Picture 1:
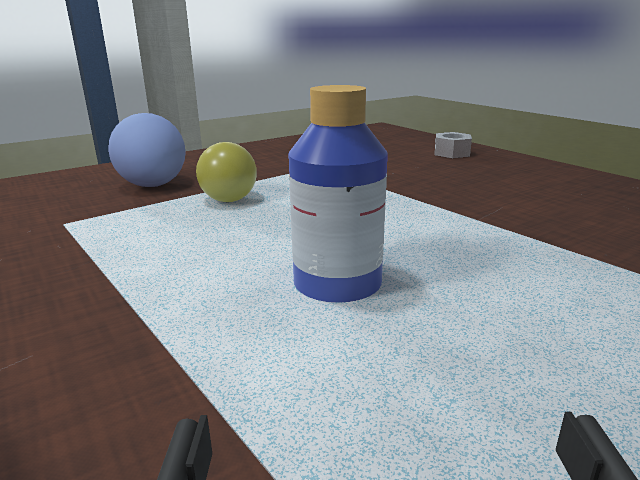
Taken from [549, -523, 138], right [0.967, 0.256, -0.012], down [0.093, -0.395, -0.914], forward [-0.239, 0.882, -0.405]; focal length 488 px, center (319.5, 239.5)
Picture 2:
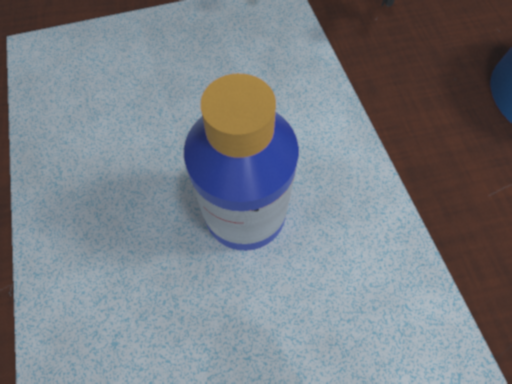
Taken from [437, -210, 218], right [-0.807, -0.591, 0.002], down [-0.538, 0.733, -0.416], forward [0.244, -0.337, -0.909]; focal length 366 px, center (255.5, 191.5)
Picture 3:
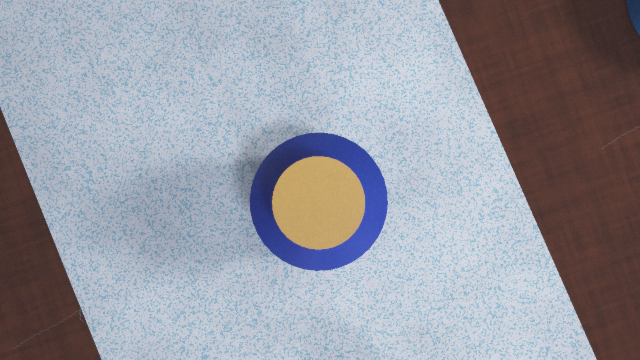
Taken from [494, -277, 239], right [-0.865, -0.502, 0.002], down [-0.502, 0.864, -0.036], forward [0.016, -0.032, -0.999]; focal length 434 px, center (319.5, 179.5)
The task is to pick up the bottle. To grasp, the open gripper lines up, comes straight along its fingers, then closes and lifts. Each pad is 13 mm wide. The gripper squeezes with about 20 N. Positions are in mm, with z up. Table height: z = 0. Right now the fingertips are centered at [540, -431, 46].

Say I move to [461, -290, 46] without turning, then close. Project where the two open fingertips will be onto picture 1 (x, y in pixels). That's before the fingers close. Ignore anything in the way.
[194, 211] and [354, 209]

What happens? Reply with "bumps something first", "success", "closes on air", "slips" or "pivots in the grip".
bumps something first
